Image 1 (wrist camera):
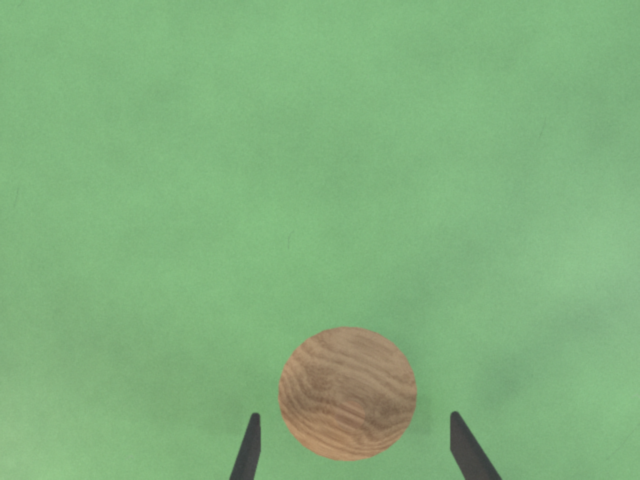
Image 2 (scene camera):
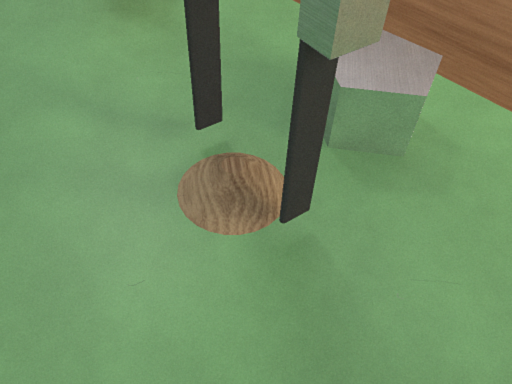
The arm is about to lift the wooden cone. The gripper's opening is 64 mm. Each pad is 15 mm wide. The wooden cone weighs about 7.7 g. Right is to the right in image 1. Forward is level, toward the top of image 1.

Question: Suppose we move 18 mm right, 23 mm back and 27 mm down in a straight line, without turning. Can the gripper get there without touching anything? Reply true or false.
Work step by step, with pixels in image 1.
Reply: Path of the gripper's tip: (355, 432) to (395, 452)
Height above the table: 9 mm to -18 mm
After 13 mm, a finger hits the table at (461, 420).
Answer: false
